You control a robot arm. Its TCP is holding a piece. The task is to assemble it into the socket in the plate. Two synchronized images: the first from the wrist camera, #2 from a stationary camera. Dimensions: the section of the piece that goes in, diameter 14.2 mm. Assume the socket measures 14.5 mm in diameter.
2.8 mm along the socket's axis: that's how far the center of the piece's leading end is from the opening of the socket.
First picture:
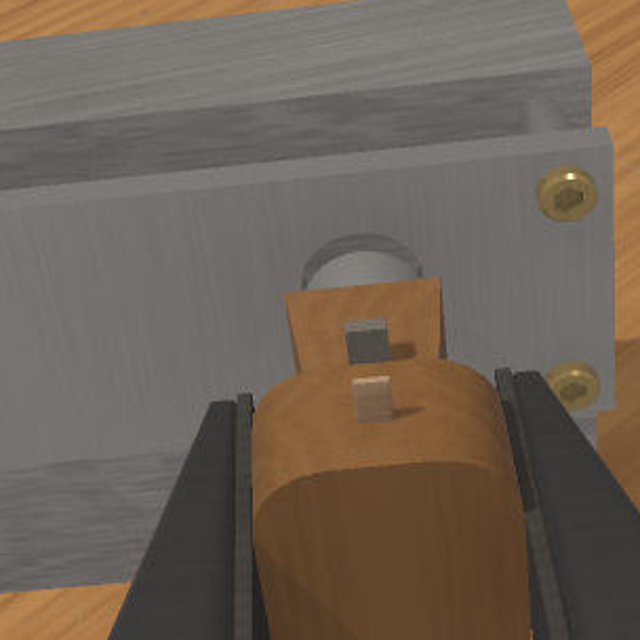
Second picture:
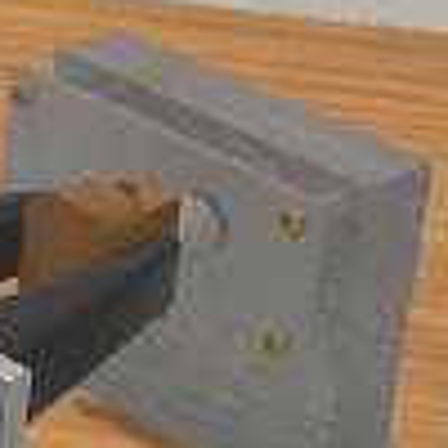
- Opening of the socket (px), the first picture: (362, 281)
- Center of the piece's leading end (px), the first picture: (364, 296)
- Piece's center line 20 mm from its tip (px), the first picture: (377, 421)
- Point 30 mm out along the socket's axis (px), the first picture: (382, 474)
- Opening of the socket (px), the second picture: (203, 222)
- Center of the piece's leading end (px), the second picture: (195, 225)
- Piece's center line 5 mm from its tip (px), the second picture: (179, 230)
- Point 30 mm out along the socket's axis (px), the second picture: (110, 256)
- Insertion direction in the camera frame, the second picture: [0.80, -0.23, 0.56]
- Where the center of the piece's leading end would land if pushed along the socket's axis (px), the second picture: (203, 222)
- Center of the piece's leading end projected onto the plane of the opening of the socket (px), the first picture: (362, 281)
